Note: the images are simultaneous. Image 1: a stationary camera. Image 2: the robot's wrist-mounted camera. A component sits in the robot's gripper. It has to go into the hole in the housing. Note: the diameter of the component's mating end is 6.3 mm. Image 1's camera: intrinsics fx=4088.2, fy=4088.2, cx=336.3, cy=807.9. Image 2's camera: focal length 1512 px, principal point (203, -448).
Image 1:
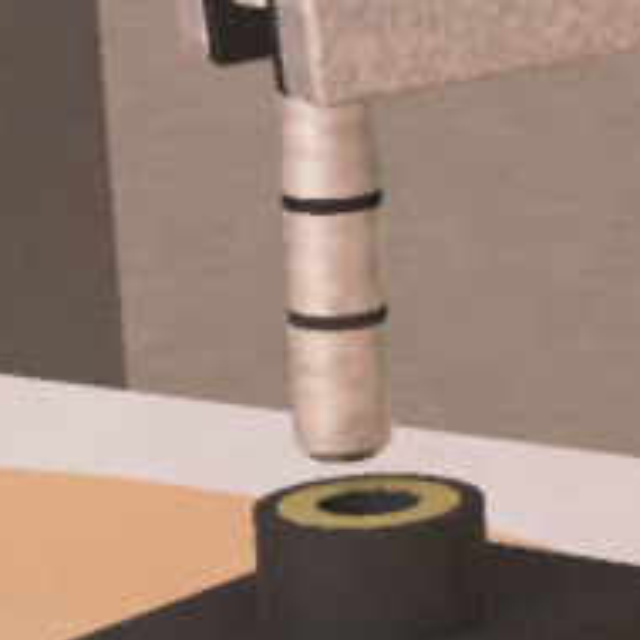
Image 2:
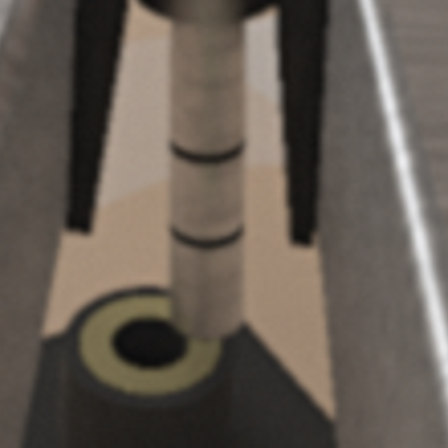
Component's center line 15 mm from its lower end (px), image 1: (333, 226)
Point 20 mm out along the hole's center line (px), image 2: (159, 125)
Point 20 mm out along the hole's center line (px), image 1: (350, 192)
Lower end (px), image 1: (344, 453)
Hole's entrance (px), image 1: (368, 502)

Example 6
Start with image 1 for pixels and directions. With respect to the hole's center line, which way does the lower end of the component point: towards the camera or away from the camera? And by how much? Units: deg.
2° away

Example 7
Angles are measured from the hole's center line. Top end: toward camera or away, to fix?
away
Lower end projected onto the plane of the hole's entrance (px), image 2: (205, 346)
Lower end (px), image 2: (206, 323)
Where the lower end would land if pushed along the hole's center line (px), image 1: (346, 486)

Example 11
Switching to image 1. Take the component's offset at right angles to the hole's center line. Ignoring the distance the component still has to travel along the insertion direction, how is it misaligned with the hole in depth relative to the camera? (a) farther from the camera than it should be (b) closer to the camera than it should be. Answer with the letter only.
a

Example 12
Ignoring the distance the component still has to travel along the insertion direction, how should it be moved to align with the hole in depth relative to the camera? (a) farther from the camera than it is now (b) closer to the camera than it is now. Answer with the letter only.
b
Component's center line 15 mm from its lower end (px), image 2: (207, 159)
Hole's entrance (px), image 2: (150, 343)

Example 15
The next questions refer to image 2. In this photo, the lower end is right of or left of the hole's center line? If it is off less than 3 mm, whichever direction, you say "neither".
Right

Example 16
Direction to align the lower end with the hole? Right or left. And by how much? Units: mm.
4.7 mm left
